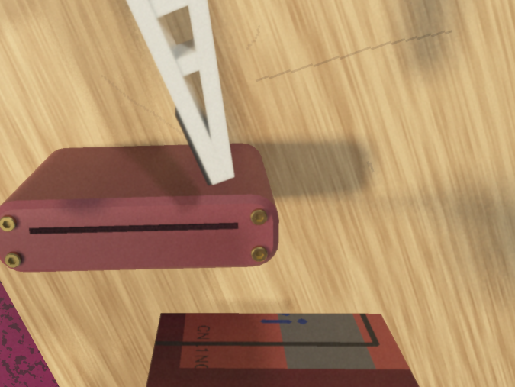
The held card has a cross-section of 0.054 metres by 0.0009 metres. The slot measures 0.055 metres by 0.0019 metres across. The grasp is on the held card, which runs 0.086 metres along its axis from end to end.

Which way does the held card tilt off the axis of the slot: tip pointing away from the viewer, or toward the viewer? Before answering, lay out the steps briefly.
Tip at (269, 314)
20 mm back along its center line: (279, 373)
If it were straight, that would be at (281, 377)
The difference has a component of 3.3 px toward the viewer
At about 4.07 px/mm, that's 3.3 / 4.07 = 0.8 mm
Its tail end leans asin(0.8 / 20) = 2° that way, so its tip points away from the viewer
So: Away
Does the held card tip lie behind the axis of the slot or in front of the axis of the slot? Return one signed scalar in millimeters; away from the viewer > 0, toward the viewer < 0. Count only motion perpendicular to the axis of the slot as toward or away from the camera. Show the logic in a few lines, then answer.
Tip at (269, 314), slot at (133, 228)
Gap along the axis ≈ 11.6 mm
Pushed straight in, it lands at (264, 286)
Its miss has a component of 52.1 px away from the viewer
Scale that way ≈ 3.37 px/mm
Offset = 52.1 / 3.37 = 15.5 mm
So: 15.5
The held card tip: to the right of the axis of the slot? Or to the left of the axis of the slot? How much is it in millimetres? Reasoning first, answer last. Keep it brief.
Tip at (269, 314), slot at (133, 228)
Gap along the axis ≈ 11.6 mm
Pushed straight in, it lands at (264, 286)
Its miss has a component of 133.9 px to the right
Scale that way ≈ 3.76 px/mm
Offset = 133.9 / 3.76 = 35.6 mm
So: 35.6 mm right
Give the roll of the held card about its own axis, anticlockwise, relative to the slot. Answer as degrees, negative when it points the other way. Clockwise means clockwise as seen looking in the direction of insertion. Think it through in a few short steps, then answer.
Across its tip, its midline runs from (166, 314) to (374, 314)
Matched to the slot, that would run from (166, 315) to (374, 313)
So it's rolled about 1° clockwise
So: -1
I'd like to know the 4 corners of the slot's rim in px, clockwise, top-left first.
(30, 227), (236, 222), (236, 229), (31, 234)
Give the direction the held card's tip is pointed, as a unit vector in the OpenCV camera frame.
[0.03, -0.21, 0.98]
